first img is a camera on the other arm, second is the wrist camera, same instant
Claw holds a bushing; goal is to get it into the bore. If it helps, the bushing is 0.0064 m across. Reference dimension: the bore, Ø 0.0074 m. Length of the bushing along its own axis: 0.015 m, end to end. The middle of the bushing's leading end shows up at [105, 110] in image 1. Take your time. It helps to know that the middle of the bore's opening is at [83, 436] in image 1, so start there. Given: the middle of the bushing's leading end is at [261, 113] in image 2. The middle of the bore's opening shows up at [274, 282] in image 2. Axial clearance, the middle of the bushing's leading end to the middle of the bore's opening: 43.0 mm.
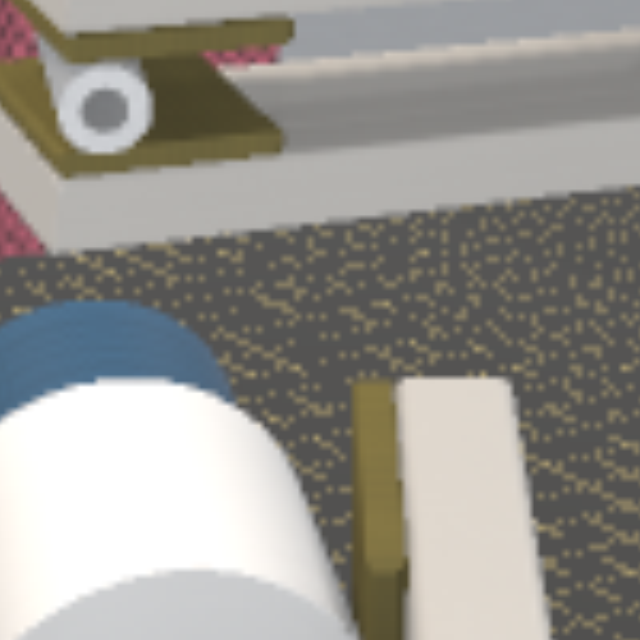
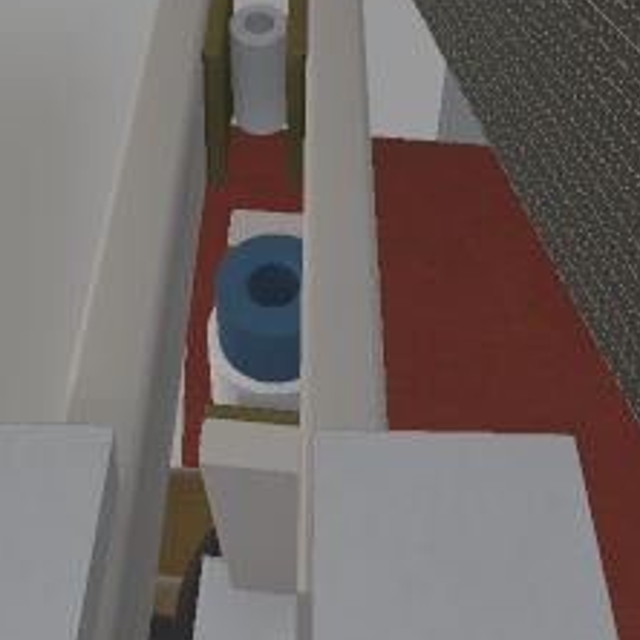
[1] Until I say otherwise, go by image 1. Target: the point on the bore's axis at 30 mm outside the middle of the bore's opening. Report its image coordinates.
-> [17, 199]
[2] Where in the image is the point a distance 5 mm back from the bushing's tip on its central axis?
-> [95, 81]
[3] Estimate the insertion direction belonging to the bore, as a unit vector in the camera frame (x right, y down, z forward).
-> [0.17, 0.41, -0.90]
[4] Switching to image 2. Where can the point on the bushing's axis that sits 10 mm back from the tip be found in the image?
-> [259, 52]
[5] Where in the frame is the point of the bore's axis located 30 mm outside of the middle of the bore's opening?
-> [269, 138]
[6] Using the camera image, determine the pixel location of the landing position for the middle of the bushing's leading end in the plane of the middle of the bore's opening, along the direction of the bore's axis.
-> [269, 330]
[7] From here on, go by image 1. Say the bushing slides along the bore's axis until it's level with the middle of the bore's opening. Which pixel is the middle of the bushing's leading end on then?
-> [220, 426]
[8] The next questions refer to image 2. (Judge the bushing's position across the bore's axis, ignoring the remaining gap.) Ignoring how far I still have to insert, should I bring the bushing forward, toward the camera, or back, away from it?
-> I should bring it back.
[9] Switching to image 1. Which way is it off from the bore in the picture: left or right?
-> Right
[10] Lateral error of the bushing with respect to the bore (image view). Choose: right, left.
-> Right
